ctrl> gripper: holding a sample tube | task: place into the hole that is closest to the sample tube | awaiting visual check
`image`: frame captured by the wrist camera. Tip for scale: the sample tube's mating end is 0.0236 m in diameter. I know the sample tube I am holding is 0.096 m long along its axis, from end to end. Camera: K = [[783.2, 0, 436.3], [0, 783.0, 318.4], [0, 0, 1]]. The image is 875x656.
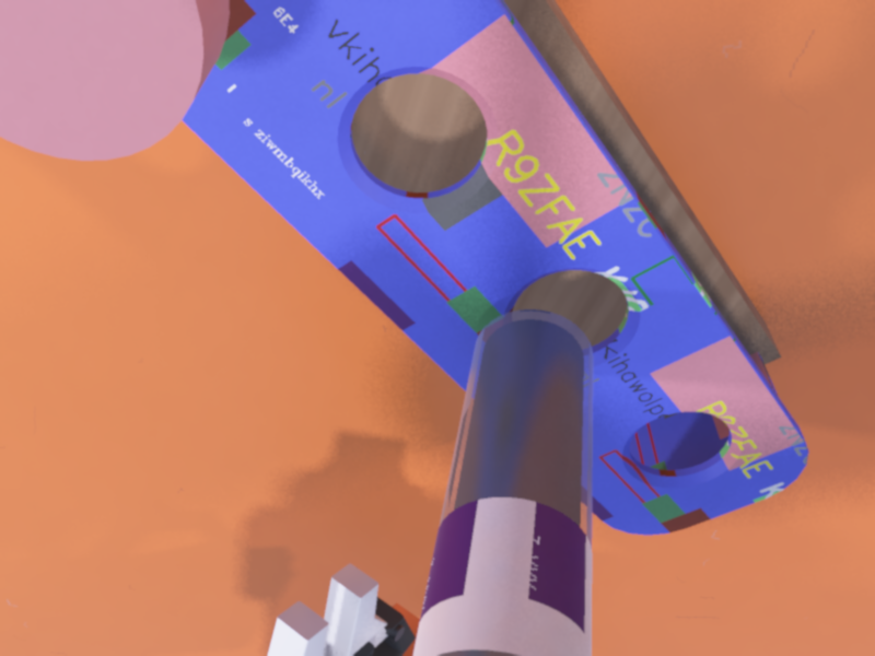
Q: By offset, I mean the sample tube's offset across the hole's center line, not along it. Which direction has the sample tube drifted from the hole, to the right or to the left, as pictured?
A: It has drifted to the left.
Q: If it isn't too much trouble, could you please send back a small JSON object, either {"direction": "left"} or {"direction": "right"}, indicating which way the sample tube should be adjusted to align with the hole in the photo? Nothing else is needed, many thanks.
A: {"direction": "right"}
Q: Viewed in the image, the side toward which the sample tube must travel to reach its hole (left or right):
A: Right
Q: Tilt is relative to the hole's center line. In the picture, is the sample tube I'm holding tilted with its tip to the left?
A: No
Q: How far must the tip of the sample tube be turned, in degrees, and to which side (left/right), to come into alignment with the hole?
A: 7 degrees, left
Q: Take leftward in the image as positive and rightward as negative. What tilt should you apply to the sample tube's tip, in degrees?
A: 7°
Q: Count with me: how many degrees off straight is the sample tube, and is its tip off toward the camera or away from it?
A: 5 degrees, away from the camera.
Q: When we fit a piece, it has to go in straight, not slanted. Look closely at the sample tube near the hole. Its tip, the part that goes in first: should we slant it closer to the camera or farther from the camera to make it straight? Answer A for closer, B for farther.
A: A
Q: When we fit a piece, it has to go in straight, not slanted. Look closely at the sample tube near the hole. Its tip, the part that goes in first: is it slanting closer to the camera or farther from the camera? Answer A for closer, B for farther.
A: B
